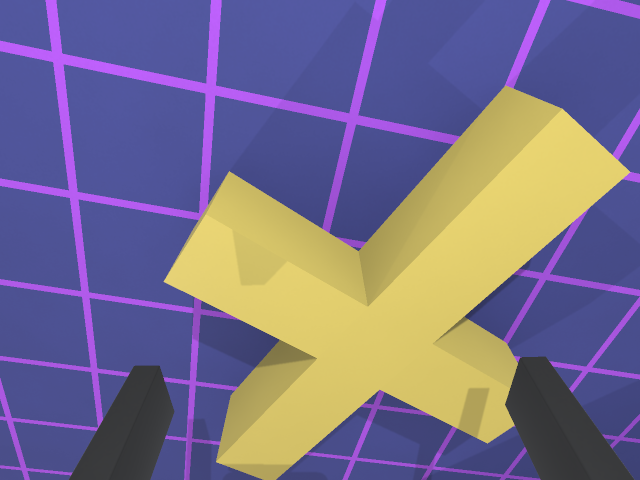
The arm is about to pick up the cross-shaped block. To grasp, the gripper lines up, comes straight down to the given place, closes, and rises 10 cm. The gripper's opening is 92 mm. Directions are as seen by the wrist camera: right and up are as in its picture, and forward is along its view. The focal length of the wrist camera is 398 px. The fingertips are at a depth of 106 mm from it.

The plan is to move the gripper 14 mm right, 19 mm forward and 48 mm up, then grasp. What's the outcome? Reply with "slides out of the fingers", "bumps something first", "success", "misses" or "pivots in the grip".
bumps something first
